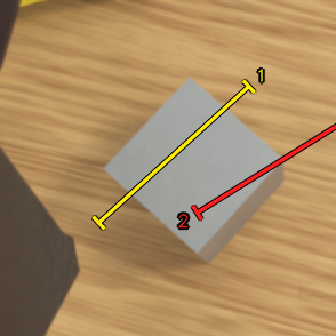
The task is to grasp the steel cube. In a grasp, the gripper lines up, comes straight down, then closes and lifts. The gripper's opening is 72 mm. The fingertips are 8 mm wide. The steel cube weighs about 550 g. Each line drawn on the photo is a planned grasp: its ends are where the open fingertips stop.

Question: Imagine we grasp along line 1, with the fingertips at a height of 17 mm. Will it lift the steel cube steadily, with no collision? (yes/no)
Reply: yes
